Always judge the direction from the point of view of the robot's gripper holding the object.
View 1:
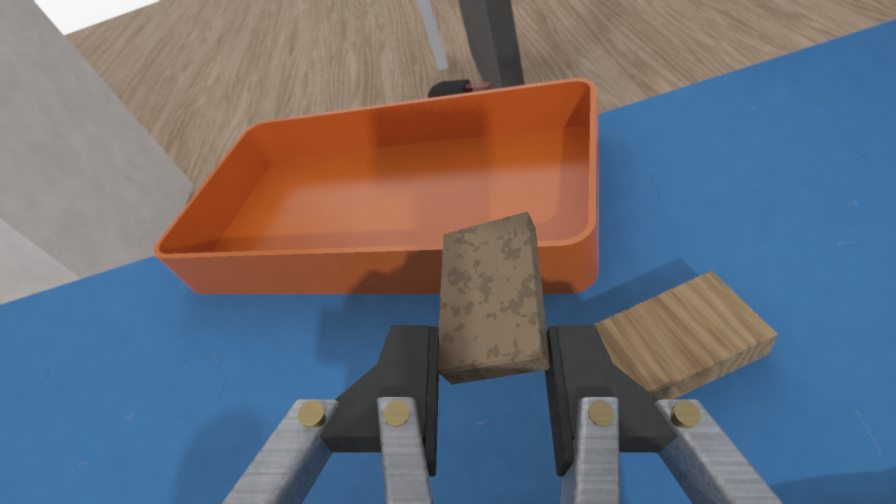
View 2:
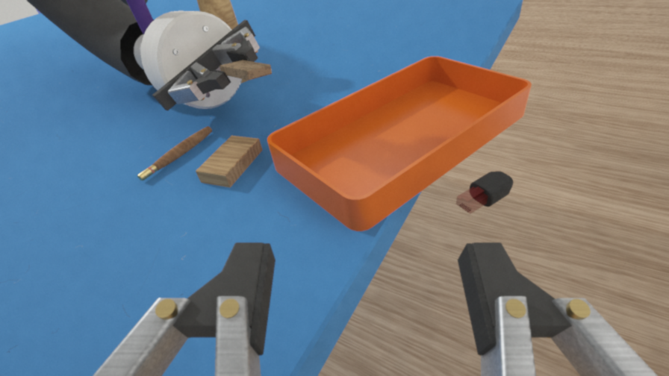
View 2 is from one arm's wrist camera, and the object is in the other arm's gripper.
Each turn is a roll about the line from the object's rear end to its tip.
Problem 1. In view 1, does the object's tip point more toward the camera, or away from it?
Away
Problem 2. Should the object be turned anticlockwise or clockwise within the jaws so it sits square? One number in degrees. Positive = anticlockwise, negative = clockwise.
-24
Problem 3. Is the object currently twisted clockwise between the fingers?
No
